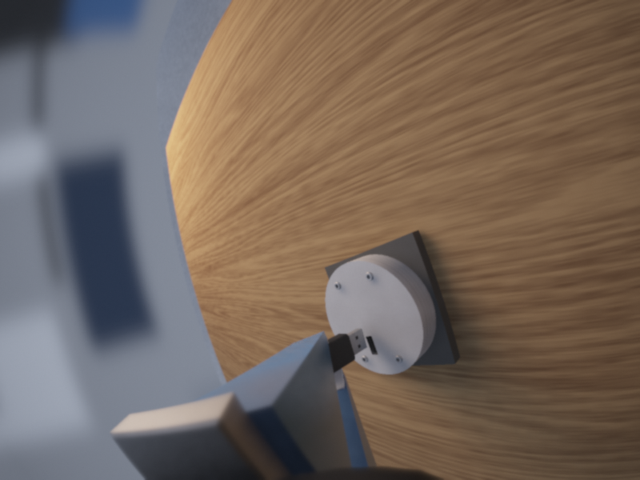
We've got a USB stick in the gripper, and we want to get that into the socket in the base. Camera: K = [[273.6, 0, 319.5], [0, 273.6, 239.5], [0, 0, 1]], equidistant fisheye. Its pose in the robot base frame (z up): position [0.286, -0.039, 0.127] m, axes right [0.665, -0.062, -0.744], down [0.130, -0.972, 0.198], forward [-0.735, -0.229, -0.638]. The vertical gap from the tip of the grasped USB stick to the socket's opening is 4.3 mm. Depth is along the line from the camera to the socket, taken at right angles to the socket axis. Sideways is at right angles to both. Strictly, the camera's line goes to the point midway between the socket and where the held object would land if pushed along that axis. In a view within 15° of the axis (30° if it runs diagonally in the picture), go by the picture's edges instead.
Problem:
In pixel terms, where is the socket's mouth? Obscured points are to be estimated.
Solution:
[371, 345]
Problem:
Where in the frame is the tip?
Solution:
[362, 337]
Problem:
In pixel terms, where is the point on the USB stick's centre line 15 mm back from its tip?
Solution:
[343, 348]
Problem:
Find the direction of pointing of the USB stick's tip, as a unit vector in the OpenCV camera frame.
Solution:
[0.75, -0.17, 0.64]
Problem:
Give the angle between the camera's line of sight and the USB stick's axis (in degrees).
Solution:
50
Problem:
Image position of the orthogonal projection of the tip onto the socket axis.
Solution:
[367, 348]
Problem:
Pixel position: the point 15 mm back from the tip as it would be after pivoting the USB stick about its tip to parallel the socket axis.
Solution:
[343, 349]
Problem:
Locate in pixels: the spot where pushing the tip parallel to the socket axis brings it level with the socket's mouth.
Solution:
[366, 334]
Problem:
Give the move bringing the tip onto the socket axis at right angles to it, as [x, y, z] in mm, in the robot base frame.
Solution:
[3.9, -6.2, 0.0]
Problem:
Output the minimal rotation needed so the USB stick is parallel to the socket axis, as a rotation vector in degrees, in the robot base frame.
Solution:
[2, 1, 0]
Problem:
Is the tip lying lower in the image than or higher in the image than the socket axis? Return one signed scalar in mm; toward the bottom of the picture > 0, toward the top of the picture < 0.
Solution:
-7.1
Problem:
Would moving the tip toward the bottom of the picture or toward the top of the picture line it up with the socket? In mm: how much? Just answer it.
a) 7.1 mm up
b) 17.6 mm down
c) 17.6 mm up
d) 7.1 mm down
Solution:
d
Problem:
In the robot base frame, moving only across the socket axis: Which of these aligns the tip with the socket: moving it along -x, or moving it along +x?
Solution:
+x
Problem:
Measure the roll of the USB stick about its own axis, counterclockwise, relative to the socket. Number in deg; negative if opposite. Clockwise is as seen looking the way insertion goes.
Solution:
-4
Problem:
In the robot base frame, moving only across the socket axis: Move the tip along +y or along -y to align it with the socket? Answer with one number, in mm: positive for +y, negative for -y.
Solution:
-6.2
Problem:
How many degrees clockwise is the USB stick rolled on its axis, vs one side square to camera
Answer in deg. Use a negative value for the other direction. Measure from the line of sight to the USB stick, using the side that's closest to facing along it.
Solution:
+23
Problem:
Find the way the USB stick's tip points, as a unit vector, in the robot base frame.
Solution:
[0.01, -0.03, -1.00]
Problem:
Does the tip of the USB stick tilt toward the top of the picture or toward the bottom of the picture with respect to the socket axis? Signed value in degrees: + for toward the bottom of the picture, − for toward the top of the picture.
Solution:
+2
